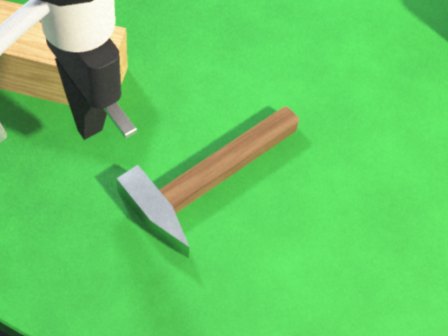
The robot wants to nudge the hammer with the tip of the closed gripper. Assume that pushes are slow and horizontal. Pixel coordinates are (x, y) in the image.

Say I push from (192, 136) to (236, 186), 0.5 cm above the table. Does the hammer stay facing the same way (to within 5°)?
No.
